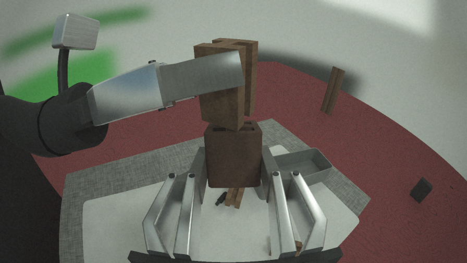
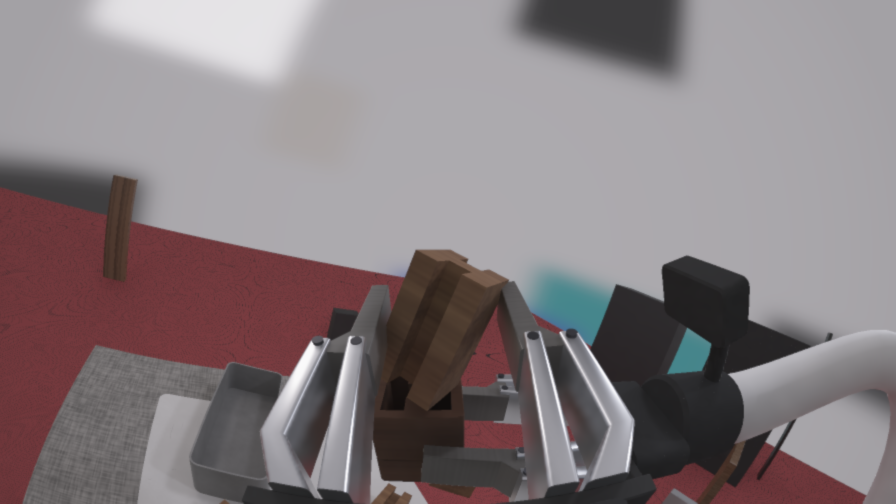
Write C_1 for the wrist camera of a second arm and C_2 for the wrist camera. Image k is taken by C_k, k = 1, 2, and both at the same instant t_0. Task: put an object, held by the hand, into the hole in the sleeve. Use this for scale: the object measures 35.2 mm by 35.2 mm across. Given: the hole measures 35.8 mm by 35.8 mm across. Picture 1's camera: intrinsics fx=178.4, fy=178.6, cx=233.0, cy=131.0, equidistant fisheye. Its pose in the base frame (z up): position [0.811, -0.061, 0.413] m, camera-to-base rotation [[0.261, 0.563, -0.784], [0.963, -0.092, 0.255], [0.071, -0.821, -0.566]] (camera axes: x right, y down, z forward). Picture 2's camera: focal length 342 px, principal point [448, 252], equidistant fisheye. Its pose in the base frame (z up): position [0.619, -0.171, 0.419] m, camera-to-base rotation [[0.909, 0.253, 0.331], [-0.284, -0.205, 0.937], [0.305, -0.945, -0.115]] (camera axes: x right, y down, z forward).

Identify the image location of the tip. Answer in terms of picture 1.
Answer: [229, 115]
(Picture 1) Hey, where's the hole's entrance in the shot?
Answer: [233, 125]
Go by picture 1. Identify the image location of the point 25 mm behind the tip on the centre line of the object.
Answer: [228, 90]
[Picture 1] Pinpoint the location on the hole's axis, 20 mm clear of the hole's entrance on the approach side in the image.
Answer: [232, 104]
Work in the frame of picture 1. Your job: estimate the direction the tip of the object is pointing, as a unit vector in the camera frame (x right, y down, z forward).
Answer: [0.01, 0.78, 0.63]
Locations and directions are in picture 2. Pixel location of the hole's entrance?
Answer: [417, 390]
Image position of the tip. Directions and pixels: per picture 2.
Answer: [415, 378]
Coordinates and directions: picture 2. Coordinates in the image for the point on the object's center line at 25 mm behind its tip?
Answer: [433, 339]
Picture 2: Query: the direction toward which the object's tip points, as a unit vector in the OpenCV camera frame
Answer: [-0.38, 0.91, 0.19]
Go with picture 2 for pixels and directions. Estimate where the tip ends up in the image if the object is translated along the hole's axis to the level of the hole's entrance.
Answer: [416, 393]
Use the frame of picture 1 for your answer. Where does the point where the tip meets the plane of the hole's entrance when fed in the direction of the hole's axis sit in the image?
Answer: [229, 125]
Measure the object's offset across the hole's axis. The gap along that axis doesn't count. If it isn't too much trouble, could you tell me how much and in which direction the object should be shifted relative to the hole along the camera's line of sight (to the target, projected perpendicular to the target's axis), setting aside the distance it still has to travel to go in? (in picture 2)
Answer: 3 mm away from the camera
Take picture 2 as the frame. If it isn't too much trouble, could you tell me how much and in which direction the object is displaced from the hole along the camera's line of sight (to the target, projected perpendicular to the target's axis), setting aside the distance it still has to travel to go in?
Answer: 3 mm toward the camera
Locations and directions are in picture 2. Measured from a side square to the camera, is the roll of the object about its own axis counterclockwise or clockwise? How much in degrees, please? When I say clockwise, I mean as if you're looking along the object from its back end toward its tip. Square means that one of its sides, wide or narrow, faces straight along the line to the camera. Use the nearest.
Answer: 19° clockwise
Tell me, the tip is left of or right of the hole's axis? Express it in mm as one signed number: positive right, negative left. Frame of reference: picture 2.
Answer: -1
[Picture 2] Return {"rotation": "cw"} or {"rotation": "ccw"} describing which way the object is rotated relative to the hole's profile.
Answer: {"rotation": "cw"}
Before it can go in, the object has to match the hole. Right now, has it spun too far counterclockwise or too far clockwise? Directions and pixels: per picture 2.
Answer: clockwise
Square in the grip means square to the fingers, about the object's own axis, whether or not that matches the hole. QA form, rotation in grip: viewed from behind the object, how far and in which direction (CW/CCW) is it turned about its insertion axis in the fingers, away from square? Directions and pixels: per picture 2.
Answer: 28° CW
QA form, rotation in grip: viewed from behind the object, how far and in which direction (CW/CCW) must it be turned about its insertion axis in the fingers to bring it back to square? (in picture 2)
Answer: 28° CCW
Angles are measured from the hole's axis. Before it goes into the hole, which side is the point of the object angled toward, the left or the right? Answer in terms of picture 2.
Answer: It's angled toward the left.
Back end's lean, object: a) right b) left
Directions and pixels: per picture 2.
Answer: a
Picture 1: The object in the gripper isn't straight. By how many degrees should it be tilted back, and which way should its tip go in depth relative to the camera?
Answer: 24°, tip toward the camera
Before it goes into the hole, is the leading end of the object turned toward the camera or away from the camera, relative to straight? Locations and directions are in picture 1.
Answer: away
